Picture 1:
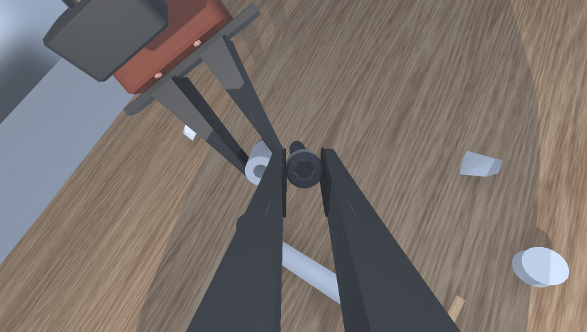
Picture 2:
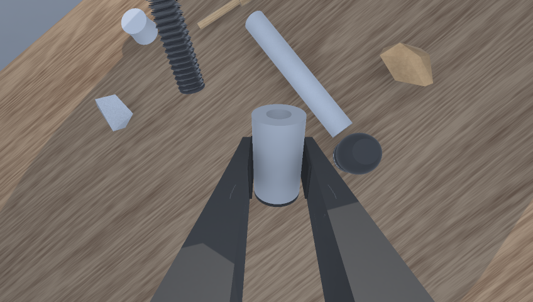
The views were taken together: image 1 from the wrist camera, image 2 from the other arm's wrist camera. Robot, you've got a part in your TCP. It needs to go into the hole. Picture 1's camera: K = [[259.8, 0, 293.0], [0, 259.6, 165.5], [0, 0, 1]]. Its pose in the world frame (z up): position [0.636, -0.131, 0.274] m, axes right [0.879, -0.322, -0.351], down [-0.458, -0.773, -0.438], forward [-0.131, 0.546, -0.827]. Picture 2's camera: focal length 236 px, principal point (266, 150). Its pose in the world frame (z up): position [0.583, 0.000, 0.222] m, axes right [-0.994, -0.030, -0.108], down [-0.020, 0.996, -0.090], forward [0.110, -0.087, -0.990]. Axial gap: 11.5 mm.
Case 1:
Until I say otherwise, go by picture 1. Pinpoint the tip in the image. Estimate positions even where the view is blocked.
(296, 148)
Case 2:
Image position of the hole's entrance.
(260, 171)
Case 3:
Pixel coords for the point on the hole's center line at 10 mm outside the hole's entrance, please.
(259, 177)
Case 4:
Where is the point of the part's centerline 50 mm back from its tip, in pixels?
(302, 163)
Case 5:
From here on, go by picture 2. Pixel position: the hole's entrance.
(278, 113)
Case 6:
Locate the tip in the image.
(192, 88)
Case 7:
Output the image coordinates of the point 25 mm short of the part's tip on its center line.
(167, 14)
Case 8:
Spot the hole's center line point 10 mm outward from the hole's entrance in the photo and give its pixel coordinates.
(279, 90)
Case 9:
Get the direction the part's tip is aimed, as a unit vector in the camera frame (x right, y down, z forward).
[0.12, 0.77, 0.63]
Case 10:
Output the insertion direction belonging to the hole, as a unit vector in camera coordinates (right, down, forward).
[0.00, 0.85, 0.53]
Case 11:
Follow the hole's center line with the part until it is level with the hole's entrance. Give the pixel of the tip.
(197, 117)
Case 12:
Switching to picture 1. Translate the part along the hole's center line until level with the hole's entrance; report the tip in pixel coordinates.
(296, 142)
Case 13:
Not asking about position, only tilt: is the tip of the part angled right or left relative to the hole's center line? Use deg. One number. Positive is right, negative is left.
-0.2
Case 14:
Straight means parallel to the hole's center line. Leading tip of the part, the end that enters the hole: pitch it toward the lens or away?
Toward the lens
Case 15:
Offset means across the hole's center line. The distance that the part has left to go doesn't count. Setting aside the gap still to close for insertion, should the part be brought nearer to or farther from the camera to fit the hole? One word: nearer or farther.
farther
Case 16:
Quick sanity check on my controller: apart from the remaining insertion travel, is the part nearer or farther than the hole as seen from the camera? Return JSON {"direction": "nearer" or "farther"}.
{"direction": "nearer"}
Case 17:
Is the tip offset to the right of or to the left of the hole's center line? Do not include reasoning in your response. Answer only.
right
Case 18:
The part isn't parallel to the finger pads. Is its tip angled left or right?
left
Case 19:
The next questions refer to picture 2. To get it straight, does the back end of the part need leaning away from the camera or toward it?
Away from the camera
